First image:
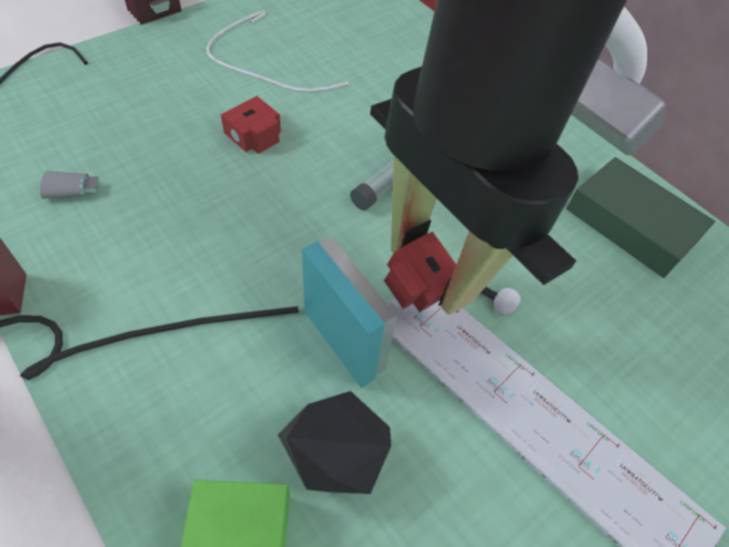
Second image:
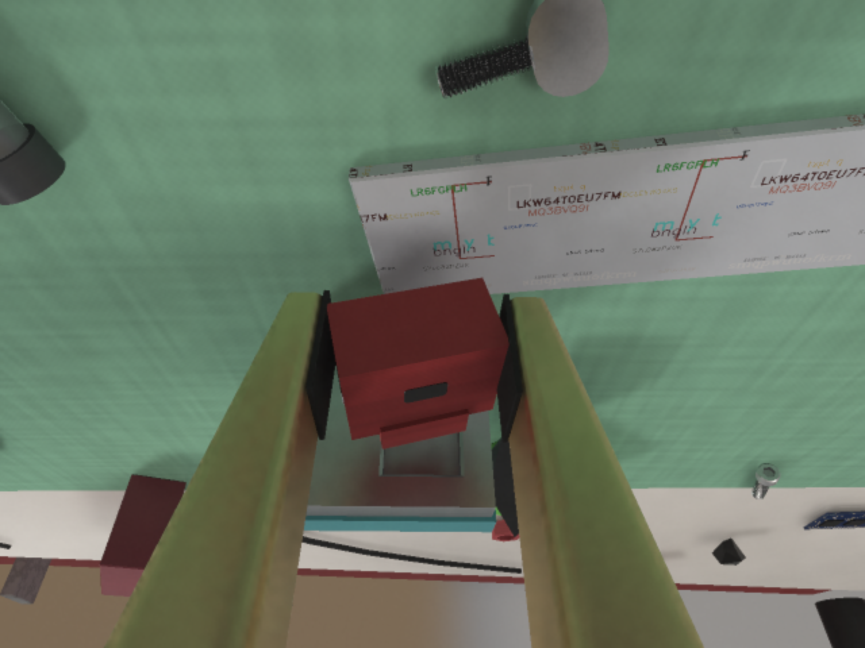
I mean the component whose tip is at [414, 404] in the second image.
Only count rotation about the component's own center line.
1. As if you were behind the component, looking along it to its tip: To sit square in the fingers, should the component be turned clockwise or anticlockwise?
Clockwise
